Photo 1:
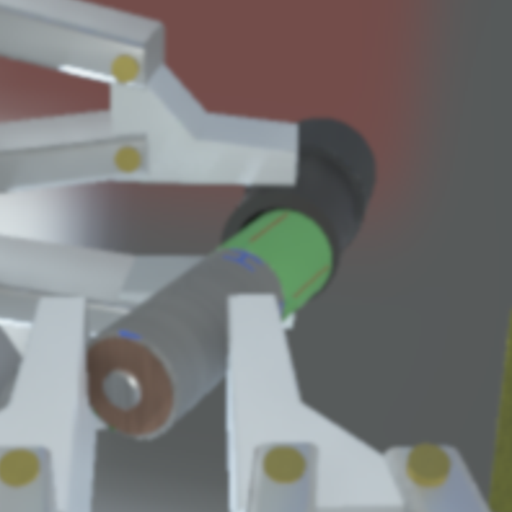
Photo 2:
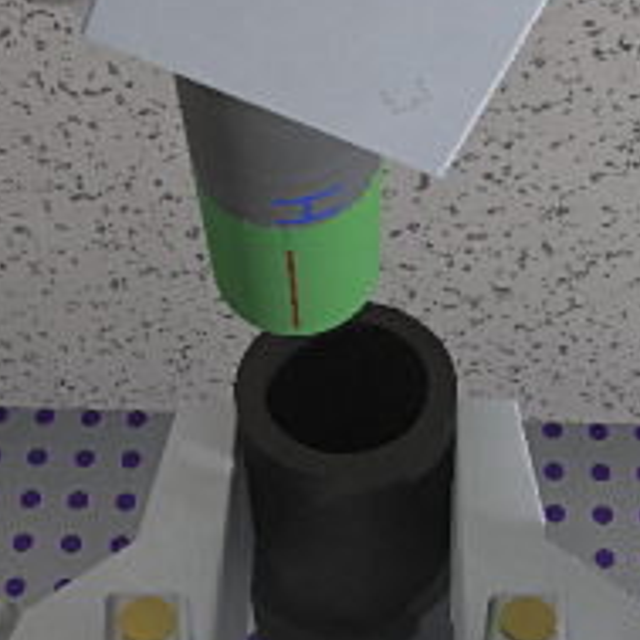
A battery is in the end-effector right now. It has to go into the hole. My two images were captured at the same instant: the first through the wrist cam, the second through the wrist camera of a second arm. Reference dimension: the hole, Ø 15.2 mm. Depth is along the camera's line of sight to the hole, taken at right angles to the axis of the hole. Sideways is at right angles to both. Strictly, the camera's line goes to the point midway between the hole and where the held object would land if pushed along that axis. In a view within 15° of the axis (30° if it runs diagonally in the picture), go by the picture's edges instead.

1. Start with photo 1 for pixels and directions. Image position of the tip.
[289, 253]

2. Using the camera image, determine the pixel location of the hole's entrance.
[279, 250]

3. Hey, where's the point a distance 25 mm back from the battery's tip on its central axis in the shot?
[218, 311]

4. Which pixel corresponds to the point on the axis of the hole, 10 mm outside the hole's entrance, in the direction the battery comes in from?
[268, 270]

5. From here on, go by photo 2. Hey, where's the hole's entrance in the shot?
[345, 384]

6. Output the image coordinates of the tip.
[296, 262]

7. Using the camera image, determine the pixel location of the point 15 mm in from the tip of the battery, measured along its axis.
[288, 169]

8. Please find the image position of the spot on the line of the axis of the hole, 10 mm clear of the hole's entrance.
[342, 314]

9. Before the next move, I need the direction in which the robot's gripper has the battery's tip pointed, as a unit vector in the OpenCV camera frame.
[-0.02, 0.40, 0.92]

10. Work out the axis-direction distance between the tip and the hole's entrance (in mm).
12.5

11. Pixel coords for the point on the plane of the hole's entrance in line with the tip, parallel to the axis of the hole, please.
[304, 353]

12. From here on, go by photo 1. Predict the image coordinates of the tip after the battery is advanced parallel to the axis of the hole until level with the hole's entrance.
[301, 229]

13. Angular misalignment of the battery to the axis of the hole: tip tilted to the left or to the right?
Right

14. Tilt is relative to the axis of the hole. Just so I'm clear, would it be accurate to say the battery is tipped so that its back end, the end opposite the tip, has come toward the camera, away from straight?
No

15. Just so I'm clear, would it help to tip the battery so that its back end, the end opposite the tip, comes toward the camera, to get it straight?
Yes

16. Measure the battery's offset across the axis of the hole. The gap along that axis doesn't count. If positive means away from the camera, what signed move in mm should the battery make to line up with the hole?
+5.1 mm

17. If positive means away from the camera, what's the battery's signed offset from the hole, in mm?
-5.1 mm
